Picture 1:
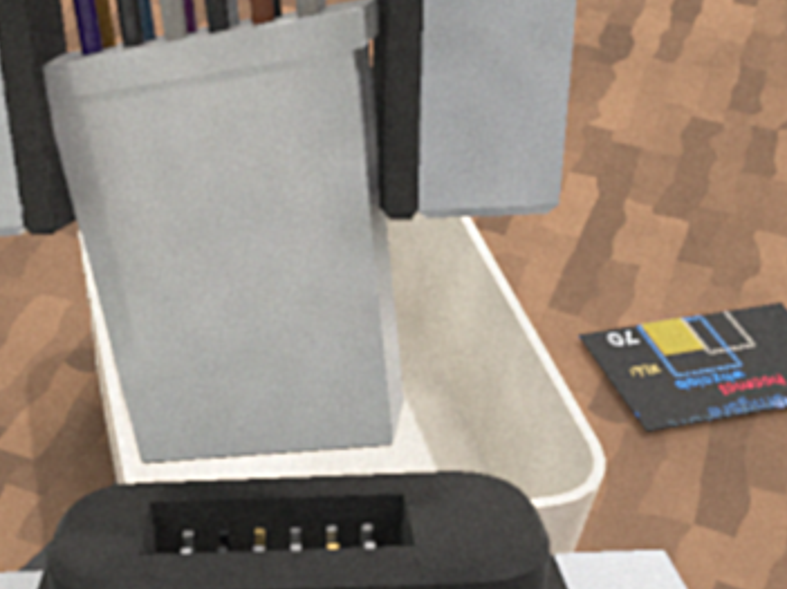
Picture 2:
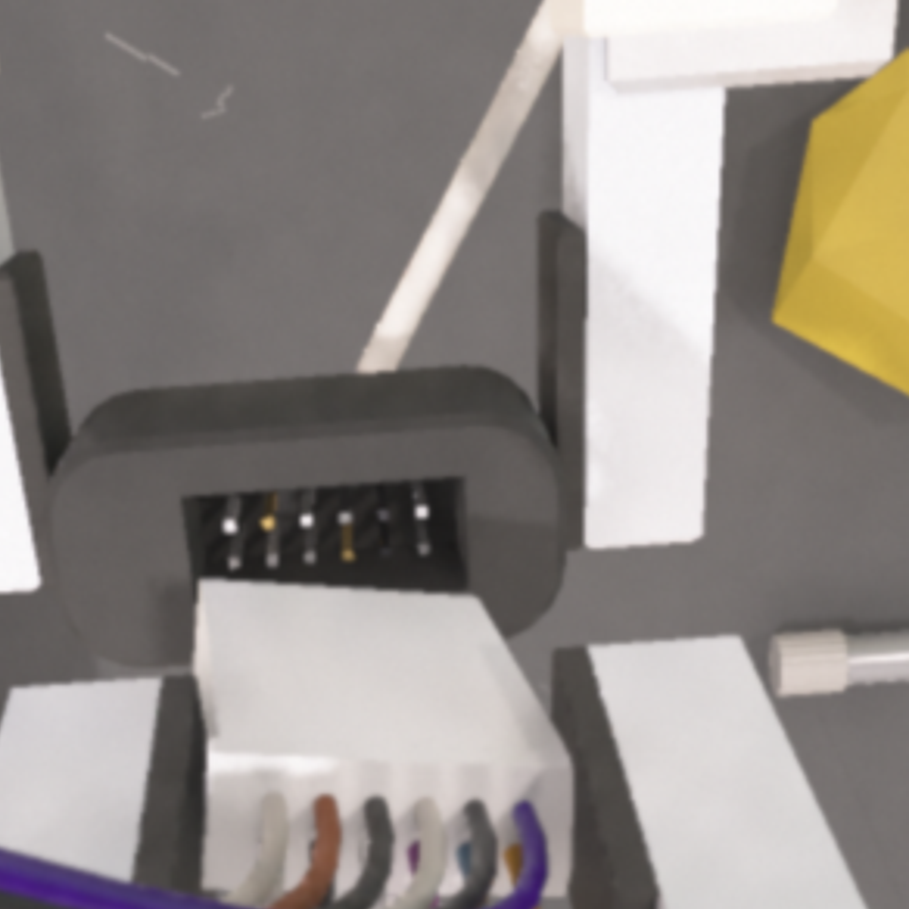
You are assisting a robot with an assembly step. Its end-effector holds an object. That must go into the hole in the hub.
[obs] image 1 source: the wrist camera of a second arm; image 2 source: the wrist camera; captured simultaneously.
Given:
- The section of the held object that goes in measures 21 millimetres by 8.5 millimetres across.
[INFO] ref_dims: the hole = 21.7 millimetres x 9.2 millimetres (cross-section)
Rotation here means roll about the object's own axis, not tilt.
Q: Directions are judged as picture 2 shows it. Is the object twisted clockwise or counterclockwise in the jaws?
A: clockwise
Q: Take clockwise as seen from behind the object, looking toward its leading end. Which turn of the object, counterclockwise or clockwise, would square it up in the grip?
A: counterclockwise
